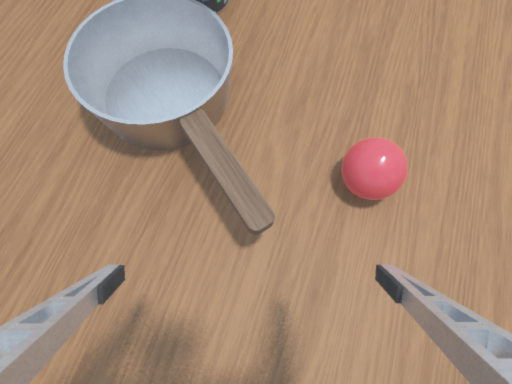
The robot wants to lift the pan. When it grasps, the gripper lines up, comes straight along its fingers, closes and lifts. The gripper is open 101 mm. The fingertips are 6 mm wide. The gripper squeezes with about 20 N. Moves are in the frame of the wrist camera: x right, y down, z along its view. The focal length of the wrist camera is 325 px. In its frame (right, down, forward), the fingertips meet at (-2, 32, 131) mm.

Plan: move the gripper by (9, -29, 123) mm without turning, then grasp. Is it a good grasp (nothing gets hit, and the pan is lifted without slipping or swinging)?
No

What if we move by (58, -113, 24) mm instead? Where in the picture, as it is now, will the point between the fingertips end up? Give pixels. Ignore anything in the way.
(373, 23)

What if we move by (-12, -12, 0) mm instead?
(220, 241)

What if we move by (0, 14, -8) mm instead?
(251, 315)

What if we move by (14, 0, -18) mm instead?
(290, 285)
